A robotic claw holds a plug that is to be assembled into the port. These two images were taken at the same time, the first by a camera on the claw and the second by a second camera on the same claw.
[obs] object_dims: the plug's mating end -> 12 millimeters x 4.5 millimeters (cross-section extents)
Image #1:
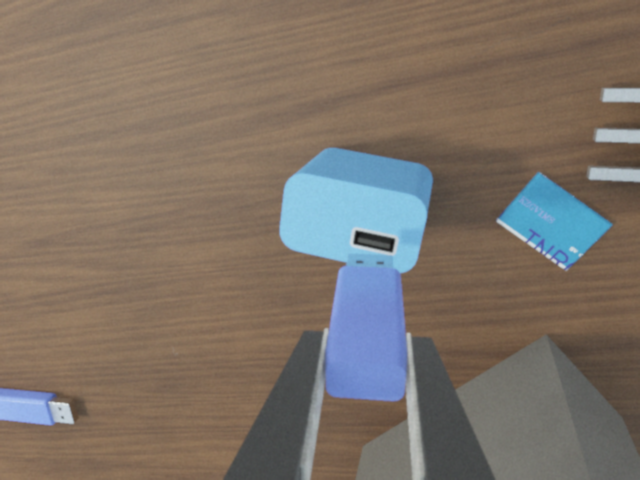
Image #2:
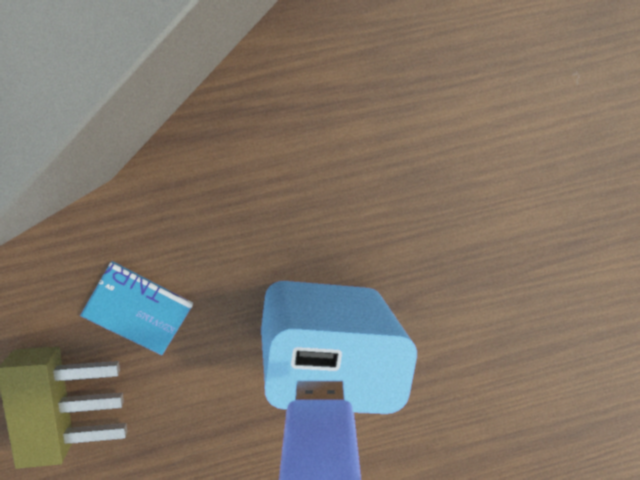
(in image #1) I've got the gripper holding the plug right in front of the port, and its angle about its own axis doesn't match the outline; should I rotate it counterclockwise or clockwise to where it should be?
Rotate it 8° clockwise.
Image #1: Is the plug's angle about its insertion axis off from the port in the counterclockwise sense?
Yes.
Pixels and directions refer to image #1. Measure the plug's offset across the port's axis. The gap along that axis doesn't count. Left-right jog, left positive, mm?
1.1 mm
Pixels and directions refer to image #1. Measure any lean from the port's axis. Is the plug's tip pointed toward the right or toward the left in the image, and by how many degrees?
Toward the left, 8°
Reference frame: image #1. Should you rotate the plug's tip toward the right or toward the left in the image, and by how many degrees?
Toward the right, 8°
